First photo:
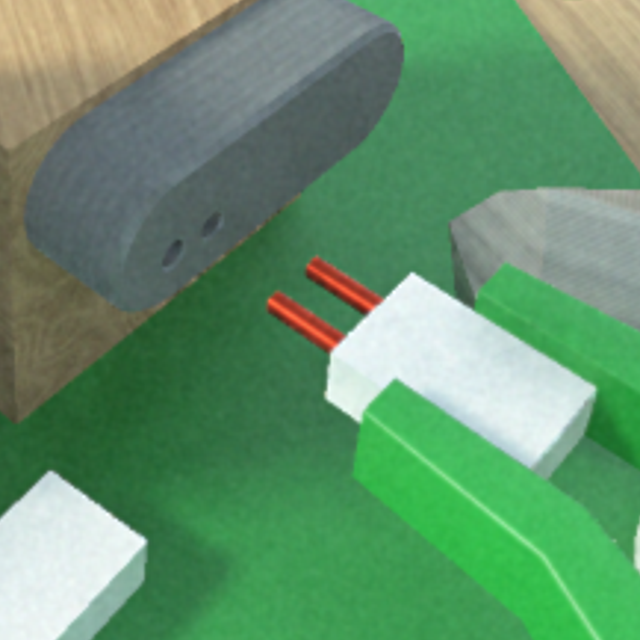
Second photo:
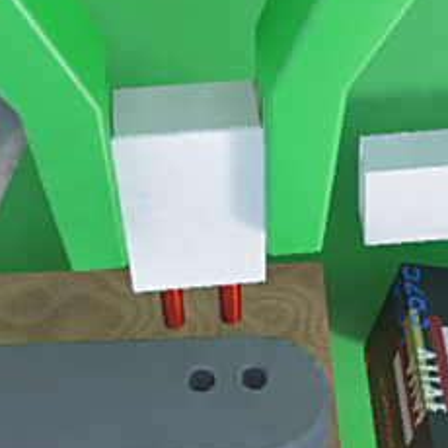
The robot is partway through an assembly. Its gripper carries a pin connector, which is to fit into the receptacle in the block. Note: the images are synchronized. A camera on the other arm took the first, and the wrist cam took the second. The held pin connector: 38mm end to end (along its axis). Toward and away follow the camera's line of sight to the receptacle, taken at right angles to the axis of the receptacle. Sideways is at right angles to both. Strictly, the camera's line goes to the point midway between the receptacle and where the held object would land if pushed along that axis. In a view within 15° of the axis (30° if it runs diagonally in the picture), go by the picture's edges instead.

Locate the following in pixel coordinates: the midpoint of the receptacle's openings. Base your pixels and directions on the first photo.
(194,239)

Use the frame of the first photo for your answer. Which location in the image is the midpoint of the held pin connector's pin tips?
(293,284)

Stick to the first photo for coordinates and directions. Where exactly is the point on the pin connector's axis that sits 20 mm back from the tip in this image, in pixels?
(421,369)

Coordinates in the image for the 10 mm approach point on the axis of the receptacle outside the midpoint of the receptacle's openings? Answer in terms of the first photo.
(251,278)

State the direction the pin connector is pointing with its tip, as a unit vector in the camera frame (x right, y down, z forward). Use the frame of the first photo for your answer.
[-0.72, -0.43, 0.54]

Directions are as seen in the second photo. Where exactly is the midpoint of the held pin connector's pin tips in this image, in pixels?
(202,318)

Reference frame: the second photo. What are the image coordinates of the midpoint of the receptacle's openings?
(227,377)

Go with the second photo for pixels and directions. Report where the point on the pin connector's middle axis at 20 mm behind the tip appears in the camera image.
(194,219)

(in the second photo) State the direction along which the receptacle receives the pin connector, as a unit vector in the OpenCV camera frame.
[0.01, 0.68, 0.73]

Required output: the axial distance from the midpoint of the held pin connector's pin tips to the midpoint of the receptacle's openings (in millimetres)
14 mm

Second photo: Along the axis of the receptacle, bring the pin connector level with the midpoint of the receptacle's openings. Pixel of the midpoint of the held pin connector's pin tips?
(207,378)

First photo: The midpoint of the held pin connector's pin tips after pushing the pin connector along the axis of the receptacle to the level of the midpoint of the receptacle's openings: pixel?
(209,228)

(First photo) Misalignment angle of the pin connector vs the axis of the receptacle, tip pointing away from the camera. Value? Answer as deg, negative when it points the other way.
0

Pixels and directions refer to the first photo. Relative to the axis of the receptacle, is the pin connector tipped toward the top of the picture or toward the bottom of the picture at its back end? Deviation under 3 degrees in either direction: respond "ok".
ok

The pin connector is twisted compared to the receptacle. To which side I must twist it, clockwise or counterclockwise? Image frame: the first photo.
Clockwise

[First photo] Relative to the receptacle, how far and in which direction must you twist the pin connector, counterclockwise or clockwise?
Twist it 4° clockwise.

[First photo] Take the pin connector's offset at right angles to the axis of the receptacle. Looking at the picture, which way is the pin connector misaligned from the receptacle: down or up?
Up

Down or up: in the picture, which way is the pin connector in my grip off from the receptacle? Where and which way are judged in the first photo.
up

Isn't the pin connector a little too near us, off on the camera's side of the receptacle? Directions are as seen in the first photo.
No

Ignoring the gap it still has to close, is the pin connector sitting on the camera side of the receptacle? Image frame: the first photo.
No
